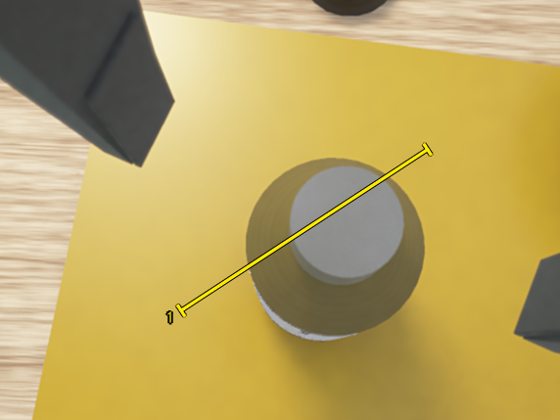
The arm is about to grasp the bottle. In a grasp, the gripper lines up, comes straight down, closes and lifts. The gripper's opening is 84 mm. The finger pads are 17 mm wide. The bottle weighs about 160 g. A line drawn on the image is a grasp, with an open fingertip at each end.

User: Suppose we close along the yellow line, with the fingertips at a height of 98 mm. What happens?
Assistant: It's held firmly, and lifts cleanly.
